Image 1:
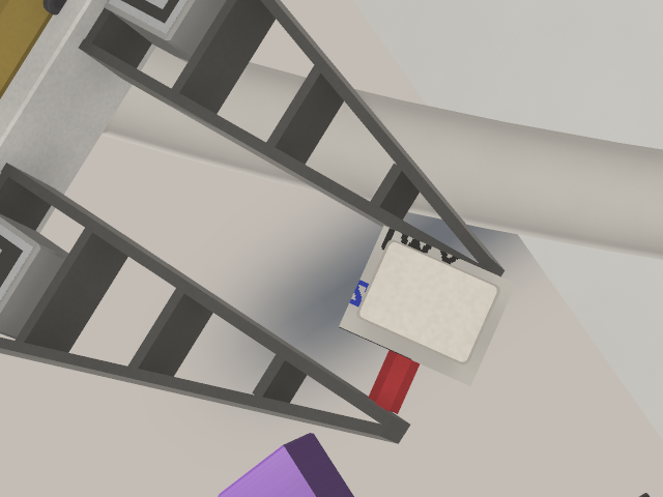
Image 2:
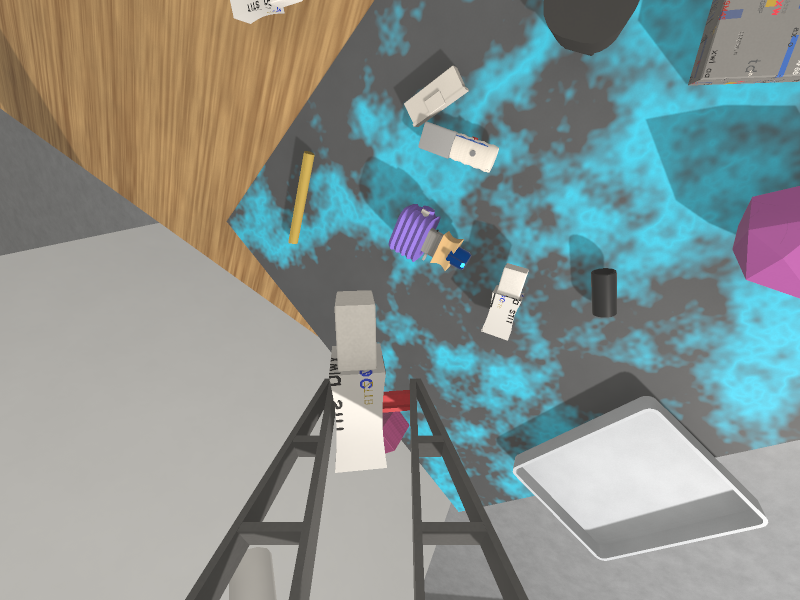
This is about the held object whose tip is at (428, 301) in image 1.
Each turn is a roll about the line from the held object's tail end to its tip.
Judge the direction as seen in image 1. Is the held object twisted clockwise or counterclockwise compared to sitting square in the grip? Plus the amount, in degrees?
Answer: Counterclockwise, 8°

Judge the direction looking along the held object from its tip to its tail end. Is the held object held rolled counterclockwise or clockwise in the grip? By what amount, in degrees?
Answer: Counterclockwise, 8°

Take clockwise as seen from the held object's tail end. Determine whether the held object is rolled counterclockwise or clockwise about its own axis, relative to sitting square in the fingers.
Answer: Clockwise

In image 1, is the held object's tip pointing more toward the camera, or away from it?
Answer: Toward

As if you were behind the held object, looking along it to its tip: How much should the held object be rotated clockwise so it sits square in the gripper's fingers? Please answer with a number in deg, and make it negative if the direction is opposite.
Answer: -8
